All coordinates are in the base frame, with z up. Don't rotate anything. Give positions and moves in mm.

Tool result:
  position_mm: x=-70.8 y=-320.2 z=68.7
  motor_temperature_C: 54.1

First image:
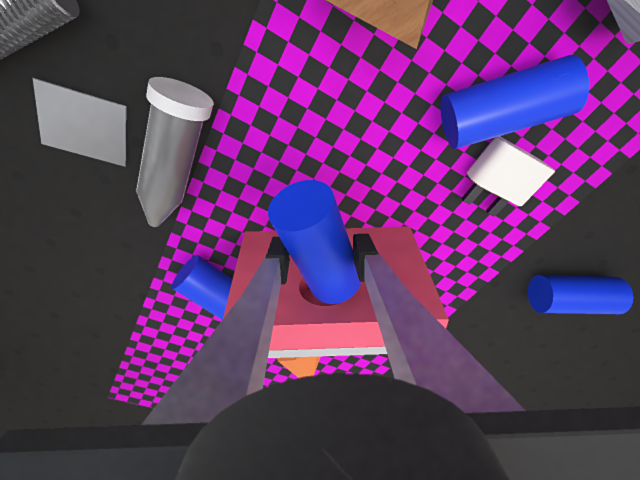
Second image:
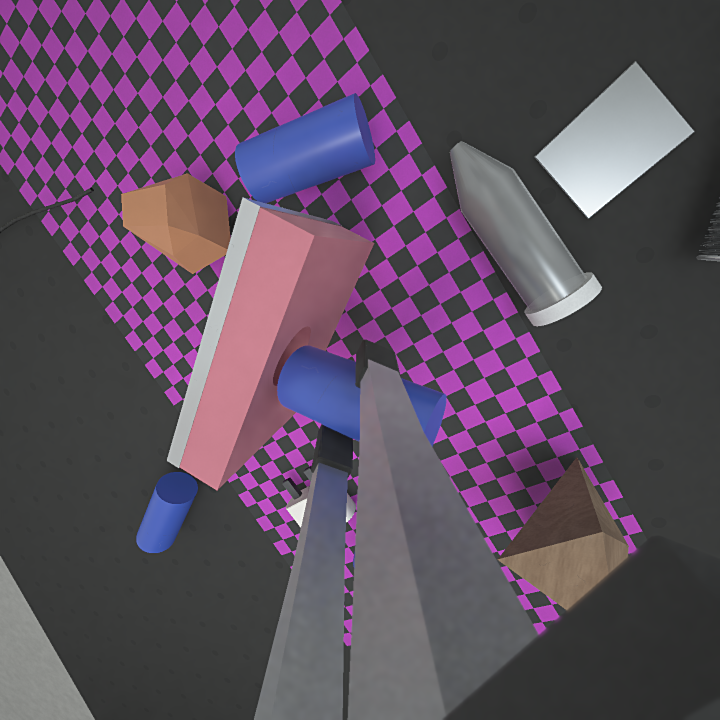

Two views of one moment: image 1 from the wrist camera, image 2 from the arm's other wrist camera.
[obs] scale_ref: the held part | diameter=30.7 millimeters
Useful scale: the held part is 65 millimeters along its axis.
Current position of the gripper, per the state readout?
x=-70.8 y=-320.2 z=68.7
